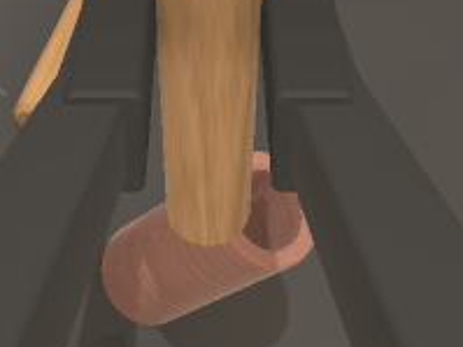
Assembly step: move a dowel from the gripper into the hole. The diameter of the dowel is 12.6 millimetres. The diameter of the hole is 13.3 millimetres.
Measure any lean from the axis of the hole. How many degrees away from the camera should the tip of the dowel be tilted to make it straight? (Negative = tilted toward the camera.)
-21°

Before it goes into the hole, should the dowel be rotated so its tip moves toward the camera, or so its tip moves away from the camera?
It should be rotated so its tip moves toward the camera.

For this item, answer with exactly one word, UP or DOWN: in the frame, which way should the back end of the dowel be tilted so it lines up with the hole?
DOWN

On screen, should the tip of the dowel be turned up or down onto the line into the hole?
up

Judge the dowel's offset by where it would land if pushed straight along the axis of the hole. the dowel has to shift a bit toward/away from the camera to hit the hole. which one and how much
away, 15.6 mm
